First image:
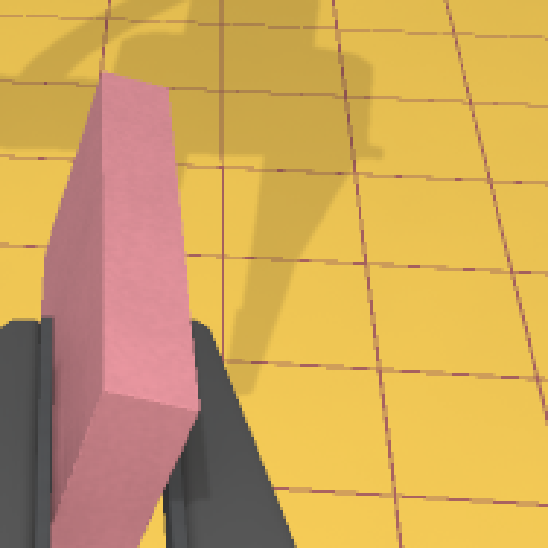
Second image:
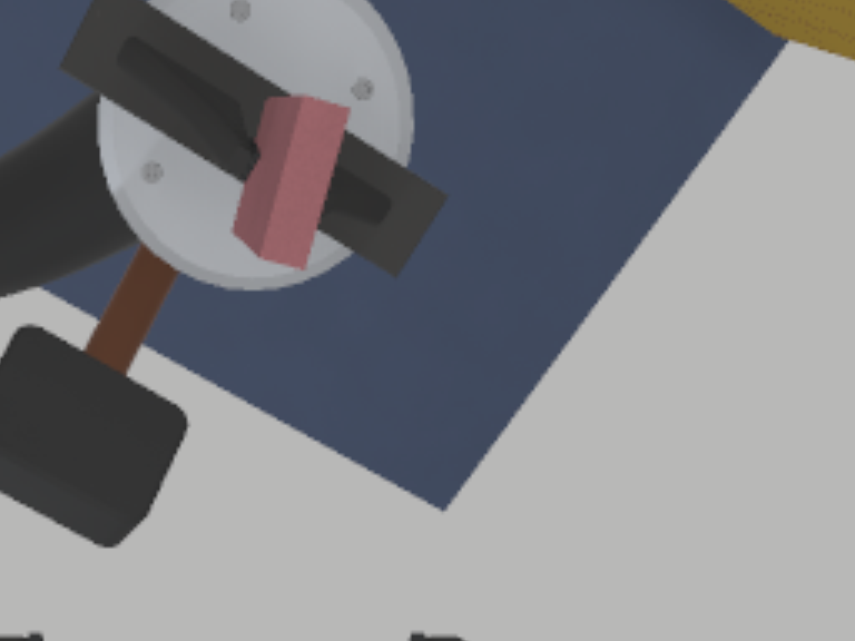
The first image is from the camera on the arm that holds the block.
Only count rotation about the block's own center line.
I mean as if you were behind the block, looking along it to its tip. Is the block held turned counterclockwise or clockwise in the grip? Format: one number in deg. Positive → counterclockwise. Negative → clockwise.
-15.4

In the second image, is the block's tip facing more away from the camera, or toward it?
toward

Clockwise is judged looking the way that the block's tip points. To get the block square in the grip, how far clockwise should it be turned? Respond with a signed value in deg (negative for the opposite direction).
-15.4
